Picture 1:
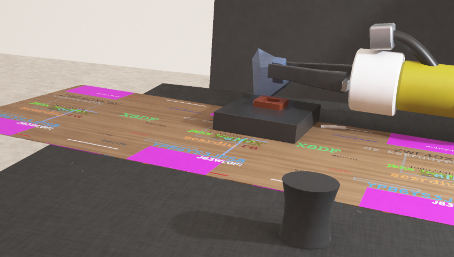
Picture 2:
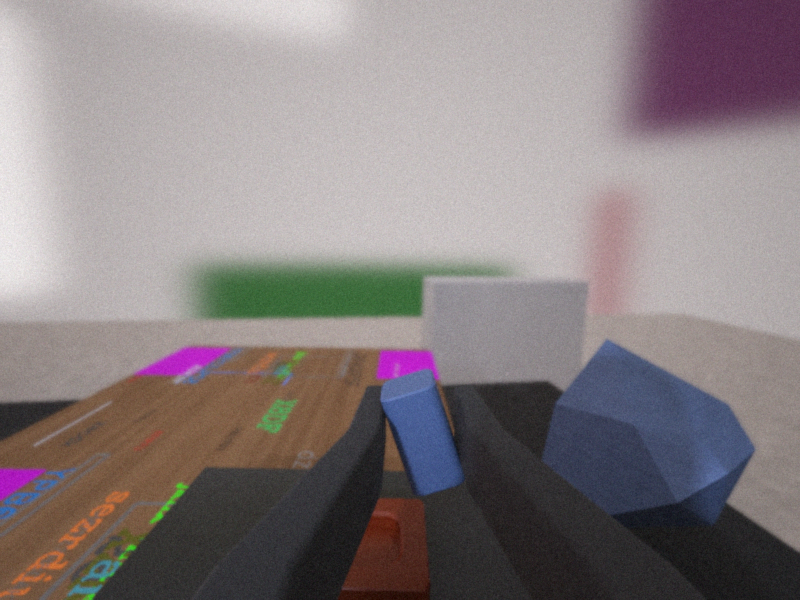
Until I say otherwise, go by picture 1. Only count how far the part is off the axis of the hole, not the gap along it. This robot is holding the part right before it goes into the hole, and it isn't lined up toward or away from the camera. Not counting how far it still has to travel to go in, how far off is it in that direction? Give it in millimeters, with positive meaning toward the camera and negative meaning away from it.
-18.2 mm
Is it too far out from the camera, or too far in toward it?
Too far out from the camera, 18.2 mm.
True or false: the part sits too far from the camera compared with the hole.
True
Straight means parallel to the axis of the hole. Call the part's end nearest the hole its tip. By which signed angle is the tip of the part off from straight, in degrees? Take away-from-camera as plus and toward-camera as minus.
+18°
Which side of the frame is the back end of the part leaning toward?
Left
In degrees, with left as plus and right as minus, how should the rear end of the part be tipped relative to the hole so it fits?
-5°
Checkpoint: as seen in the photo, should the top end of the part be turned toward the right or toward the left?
right
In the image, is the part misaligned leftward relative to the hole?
No
